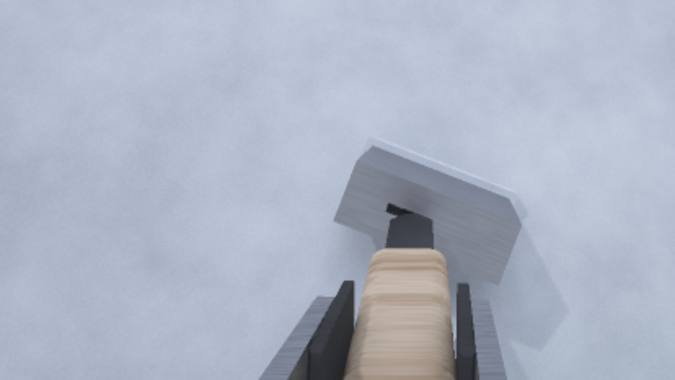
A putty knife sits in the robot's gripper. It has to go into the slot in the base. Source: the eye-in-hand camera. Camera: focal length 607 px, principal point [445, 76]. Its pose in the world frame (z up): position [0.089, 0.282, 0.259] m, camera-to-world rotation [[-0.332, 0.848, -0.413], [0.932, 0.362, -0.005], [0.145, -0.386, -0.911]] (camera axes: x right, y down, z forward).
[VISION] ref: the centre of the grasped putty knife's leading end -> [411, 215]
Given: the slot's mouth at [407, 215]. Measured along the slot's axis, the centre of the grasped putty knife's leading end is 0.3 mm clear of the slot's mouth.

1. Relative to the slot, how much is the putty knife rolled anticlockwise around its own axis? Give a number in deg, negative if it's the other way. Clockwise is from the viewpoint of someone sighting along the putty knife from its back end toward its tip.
20
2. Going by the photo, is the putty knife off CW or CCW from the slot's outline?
It's off 20° CCW.
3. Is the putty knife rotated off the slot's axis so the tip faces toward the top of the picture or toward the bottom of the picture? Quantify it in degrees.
up, 4°
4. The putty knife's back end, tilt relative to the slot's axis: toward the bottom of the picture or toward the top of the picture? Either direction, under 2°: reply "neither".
down
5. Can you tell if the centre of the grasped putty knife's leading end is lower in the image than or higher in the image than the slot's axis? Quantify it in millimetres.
higher, 0.2 mm
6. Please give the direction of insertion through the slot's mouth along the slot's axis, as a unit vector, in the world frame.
[-0.42, 0.00, -0.91]
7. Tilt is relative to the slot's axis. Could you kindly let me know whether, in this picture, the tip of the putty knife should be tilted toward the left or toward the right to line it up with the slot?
The tip should be tilted toward the right.
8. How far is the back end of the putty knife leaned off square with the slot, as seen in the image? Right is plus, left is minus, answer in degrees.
2°
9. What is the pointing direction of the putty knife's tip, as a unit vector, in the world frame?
[-0.47, -0.07, -0.88]
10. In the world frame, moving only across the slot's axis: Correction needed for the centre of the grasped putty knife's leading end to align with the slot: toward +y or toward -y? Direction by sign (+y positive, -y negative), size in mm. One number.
-1.4
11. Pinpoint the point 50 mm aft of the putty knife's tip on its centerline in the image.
[407, 274]
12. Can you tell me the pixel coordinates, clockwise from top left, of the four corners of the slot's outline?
[388, 203], [429, 219], [425, 227], [385, 212]
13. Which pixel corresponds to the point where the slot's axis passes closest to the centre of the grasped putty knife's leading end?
[407, 216]
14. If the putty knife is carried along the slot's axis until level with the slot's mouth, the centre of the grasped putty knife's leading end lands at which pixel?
[411, 215]
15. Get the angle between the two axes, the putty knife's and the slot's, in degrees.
5°
